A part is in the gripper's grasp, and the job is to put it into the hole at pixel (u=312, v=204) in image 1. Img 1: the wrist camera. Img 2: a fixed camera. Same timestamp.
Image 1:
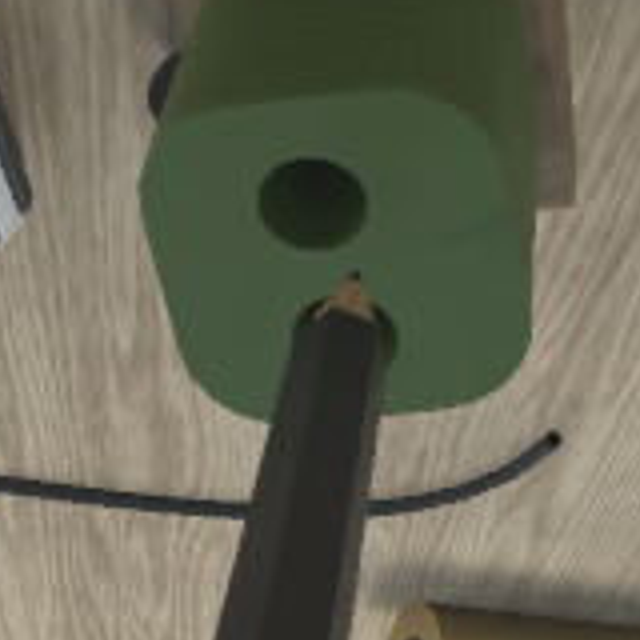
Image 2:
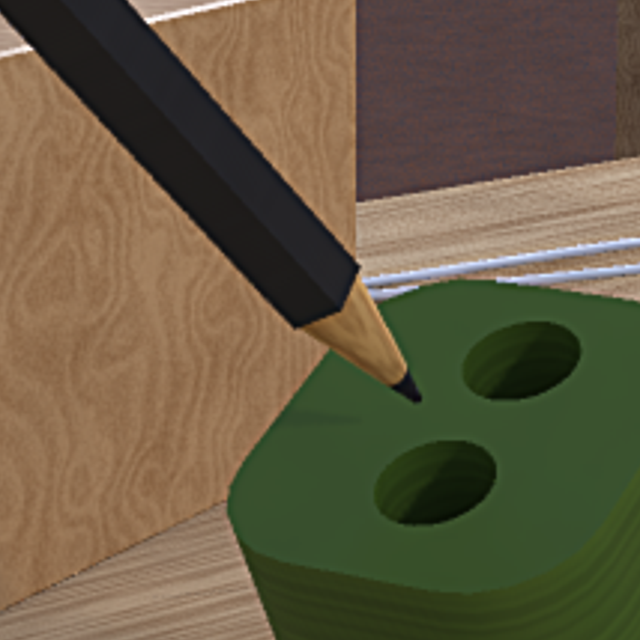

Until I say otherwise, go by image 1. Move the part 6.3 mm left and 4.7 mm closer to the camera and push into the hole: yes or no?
No. Tilt the part's back end 19 degrees farther from the camera, pivoting on its leading end. Then make that move, and guide it straight in.
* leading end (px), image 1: (355, 275)
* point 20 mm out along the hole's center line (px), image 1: (286, 330)
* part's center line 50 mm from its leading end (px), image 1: (312, 494)
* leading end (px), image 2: (418, 399)
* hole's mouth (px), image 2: (435, 482)
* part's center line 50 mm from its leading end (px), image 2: (159, 113)
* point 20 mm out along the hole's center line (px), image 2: (384, 330)
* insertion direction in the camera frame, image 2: [0.22, 0.76, 0.61]
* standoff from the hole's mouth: 4.6 mm
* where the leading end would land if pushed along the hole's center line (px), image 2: (429, 433)
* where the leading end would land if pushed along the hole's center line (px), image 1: (360, 247)
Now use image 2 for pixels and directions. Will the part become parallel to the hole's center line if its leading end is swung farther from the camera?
no
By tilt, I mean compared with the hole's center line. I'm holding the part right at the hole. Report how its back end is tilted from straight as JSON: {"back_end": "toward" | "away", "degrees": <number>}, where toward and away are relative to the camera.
{"back_end": "toward", "degrees": 11}
